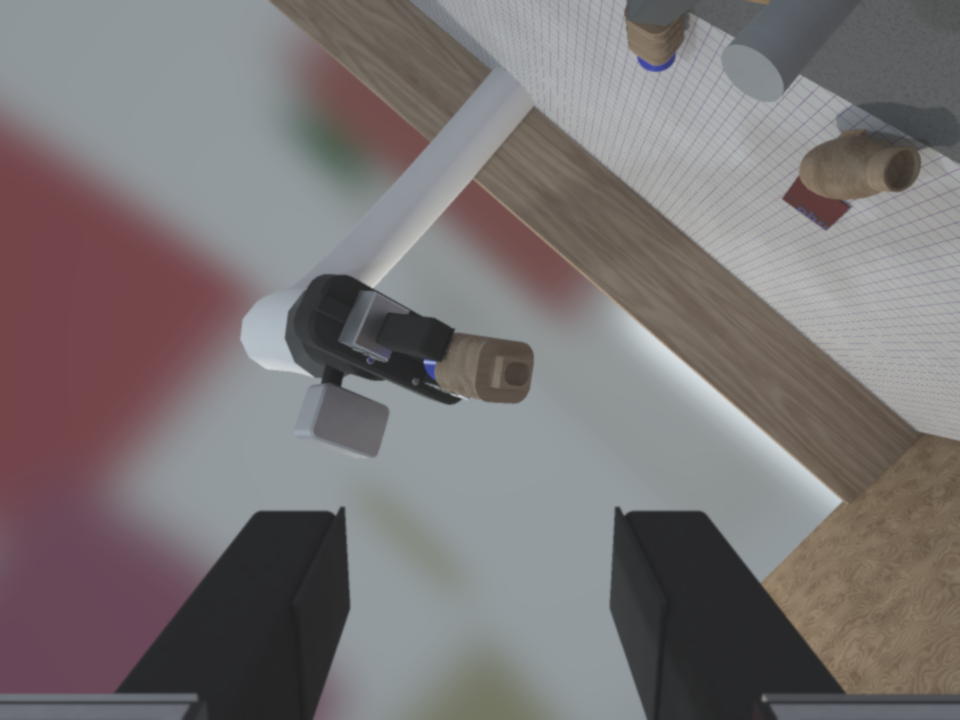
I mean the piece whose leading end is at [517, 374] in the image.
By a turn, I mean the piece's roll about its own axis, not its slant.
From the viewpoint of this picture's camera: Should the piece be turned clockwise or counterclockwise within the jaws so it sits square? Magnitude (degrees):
clockwise, 17 degrees
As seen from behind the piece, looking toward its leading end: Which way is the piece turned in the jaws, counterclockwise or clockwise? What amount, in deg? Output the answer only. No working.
clockwise, 17 degrees
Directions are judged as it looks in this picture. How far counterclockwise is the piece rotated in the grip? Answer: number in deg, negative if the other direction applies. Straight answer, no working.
+17
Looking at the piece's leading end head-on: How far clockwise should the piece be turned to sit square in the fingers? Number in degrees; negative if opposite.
+17
